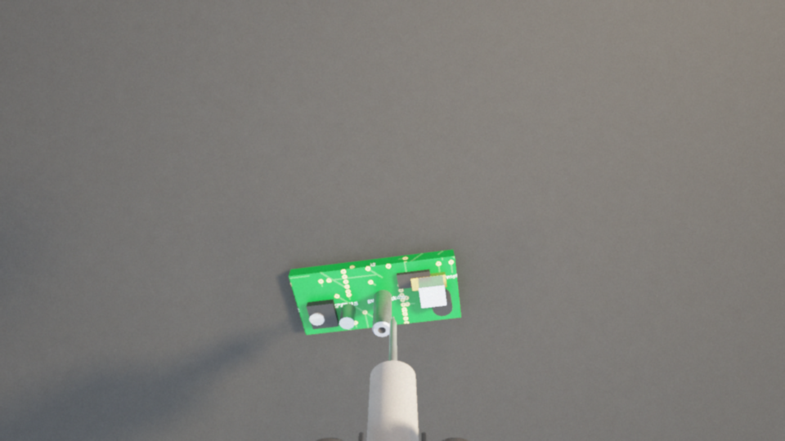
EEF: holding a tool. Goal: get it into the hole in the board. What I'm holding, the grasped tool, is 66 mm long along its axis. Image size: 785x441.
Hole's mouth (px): (381, 330)
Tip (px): (393, 316)
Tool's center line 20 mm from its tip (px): (392, 369)
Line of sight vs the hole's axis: 40.9 deg
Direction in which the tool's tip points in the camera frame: [0.00, -0.48, 0.88]

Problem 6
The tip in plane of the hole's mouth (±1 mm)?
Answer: Yes
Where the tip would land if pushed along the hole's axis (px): (393, 316)
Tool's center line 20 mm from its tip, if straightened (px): (392, 369)

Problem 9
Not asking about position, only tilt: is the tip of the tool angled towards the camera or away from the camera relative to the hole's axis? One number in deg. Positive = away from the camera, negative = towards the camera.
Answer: 0.0

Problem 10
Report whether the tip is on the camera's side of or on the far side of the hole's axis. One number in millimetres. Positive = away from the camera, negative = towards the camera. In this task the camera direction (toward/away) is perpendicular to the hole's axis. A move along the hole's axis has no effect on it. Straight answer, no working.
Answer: -5.1
